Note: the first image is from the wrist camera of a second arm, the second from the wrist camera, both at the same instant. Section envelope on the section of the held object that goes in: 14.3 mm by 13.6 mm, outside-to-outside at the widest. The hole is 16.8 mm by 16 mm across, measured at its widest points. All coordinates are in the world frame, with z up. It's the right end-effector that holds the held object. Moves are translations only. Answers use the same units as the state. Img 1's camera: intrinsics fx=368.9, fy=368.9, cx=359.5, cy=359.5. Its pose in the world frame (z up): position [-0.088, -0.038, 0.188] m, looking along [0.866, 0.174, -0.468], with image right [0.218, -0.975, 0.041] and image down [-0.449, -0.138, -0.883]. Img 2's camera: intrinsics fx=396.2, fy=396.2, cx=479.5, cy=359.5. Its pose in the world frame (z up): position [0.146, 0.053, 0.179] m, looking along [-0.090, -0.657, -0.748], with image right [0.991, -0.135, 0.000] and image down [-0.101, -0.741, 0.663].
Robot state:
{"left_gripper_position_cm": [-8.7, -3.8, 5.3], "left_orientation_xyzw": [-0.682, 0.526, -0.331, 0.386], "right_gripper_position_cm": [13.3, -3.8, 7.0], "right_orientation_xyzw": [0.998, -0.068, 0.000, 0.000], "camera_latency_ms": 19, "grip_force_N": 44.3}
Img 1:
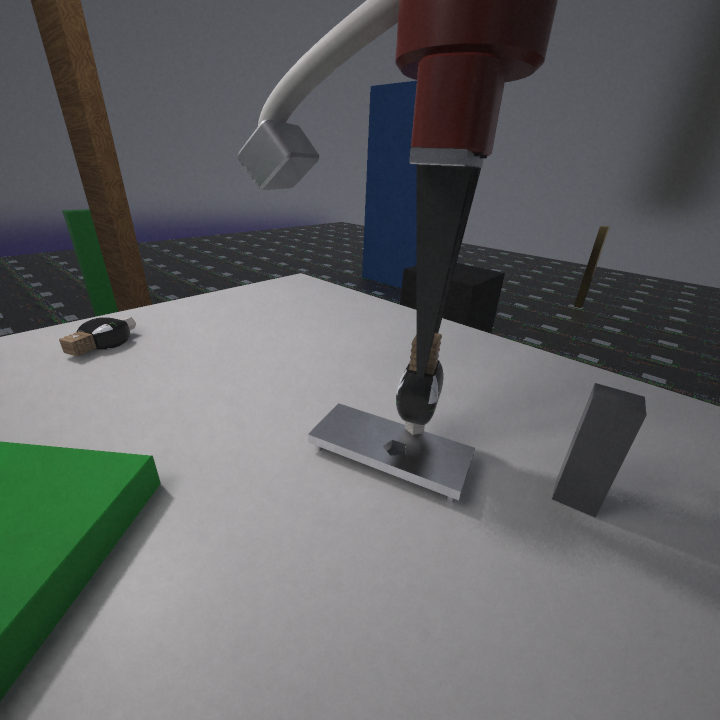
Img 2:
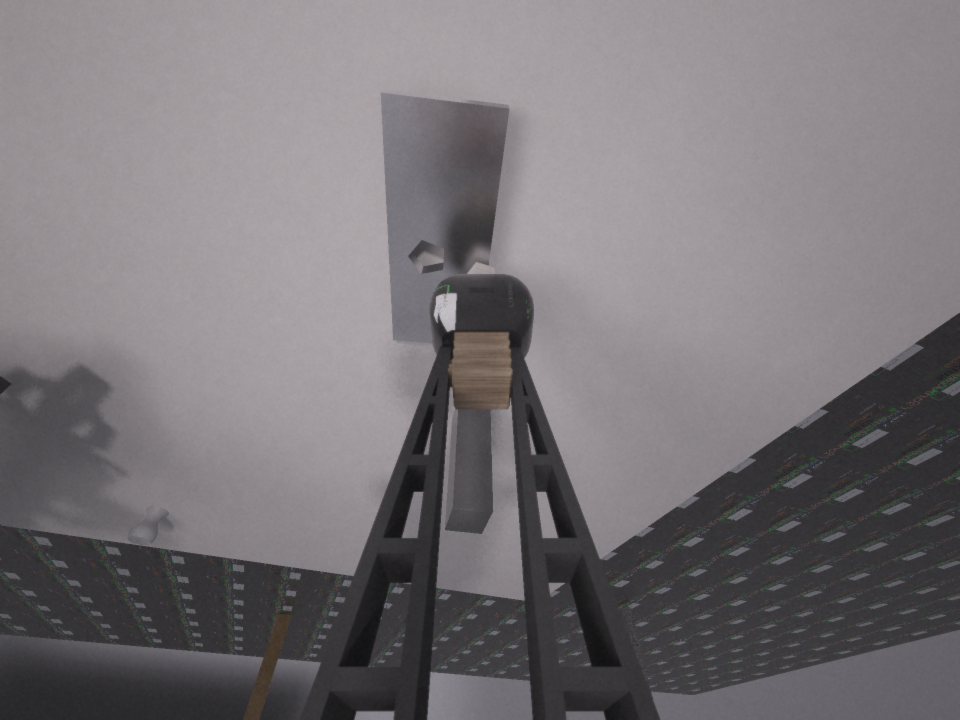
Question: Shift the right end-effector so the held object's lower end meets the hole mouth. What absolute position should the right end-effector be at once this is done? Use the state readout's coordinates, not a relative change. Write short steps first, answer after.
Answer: Now at [13.3, -3.8, 7.0]
Move by [-2.3, 1.1, -0.1]
x: 13.3 - 2.3 = 11.0
y: -3.8 + 1.1 = -2.7
z: 7.0 - 0.1 = 6.9
Answer: [11.0, -2.7, 6.9]
